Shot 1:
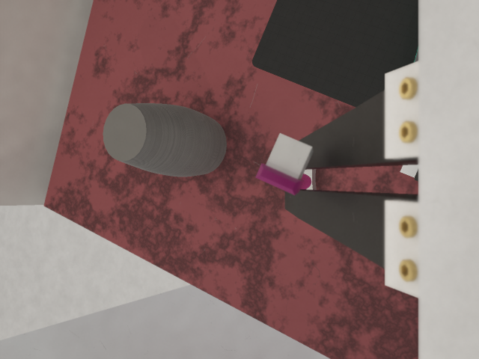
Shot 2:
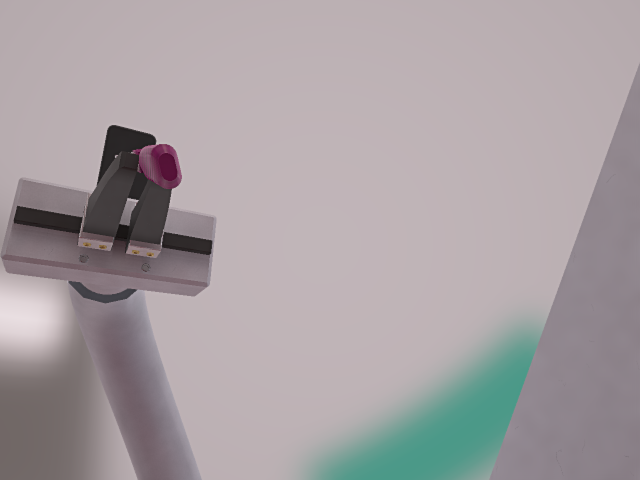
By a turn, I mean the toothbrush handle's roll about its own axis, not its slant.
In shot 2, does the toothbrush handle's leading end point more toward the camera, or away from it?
toward

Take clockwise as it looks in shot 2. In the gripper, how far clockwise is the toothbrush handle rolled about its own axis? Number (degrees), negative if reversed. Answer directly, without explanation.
-24

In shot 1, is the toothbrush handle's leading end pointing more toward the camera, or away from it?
away

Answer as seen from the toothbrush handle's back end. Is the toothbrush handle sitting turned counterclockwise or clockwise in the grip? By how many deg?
24° clockwise

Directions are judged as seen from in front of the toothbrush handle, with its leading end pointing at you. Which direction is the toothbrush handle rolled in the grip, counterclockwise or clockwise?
counterclockwise
